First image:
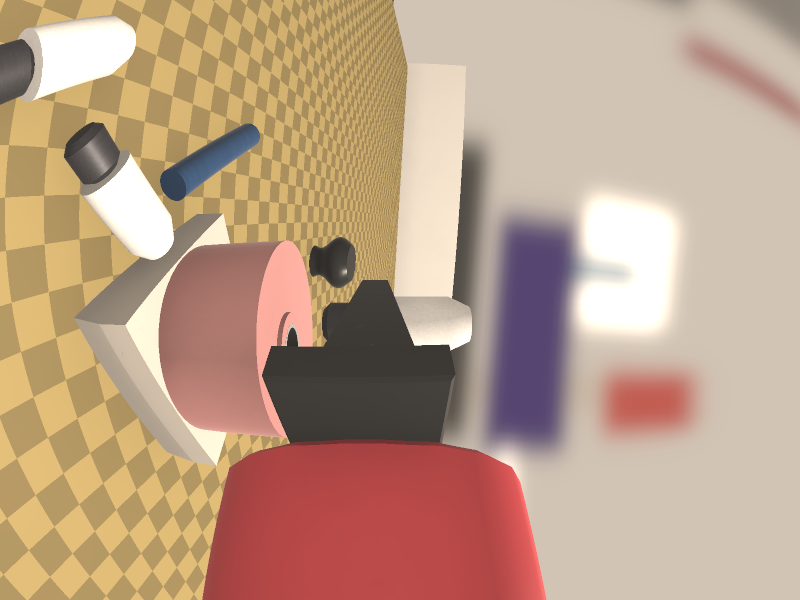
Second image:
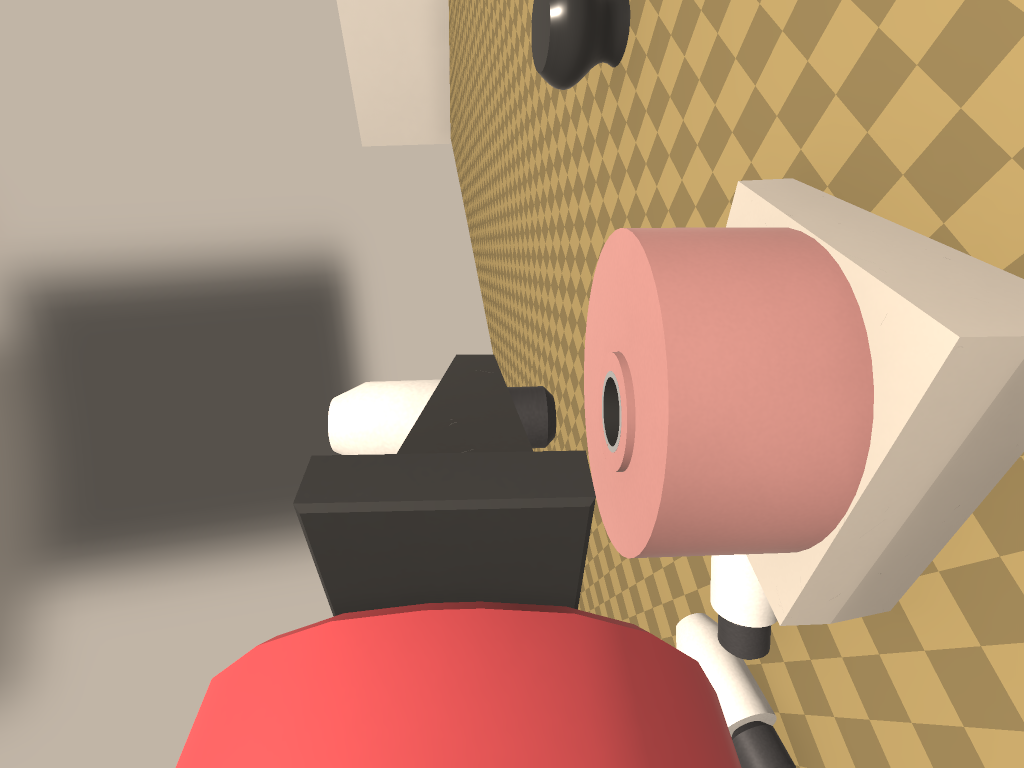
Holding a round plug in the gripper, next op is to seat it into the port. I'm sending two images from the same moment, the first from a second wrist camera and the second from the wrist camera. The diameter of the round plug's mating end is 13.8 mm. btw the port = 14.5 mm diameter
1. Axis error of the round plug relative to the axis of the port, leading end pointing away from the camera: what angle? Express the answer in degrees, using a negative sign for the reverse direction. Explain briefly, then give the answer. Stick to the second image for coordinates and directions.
If it were straight, the round plug would be seen about 83° from end-on
It's seen about 82° from end-on
Its back end leans 83 - 82 = 1° closer to the camera, so its leading end points farther from the camera
=> +1
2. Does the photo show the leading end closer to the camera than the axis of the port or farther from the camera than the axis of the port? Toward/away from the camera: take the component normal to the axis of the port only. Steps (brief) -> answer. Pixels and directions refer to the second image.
The second image: leading end at (553, 416), port at (611, 411)
The first image: leading end at (324, 323), port at (292, 349)
Let g be the gap along the axis, d the offset away from the second image's camera, and s the offset downward in the second image
s ≈ 0.8 mm
In the second image it looks 12.8 mm out along the axis: 0.97 g + 0.23 d = 12.8
In the first image it looks -8.7 mm across the axis (down is positive): -1.0 d - 0.1 s = -8.7
Solving: g = 11.2 mm, d = 8.6 mm
=> farther
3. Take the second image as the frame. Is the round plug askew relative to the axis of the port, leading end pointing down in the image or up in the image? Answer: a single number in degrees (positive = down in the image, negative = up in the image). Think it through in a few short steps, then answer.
Leading end at (553, 416)
30 mm back along its center line: (418, 421)
If it were straight, that would be at (418, 419)
The difference has a component of 2.1 px down in the image
At about 4.53 px/mm, that's 2.1 / 4.53 = 0.5 mm
Its back end leans asin(0.5 / 30) = 1° that way, so its leading end points up in the image
=> -1
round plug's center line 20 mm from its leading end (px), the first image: (384, 323)
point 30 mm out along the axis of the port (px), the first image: (381, 349)
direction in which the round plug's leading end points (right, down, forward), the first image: [-1.00, -0.01, -0.01]
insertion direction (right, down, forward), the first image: [-1.00, 0.01, -0.03]
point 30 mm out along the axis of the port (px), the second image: (466, 414)
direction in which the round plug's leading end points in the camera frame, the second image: [1.00, -0.03, 0.07]
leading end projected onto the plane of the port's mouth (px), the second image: (602, 415)
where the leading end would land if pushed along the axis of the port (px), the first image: (292, 323)
